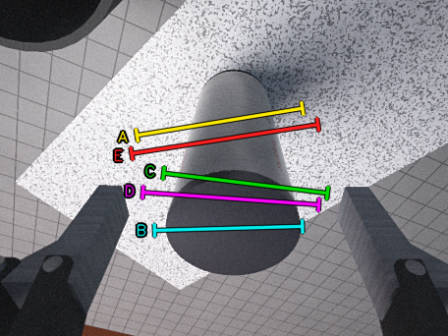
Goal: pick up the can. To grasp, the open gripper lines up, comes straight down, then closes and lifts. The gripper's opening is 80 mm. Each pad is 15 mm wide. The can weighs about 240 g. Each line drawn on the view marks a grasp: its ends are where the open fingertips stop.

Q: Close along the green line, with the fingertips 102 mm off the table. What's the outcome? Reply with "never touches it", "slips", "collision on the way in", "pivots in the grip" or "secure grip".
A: secure grip
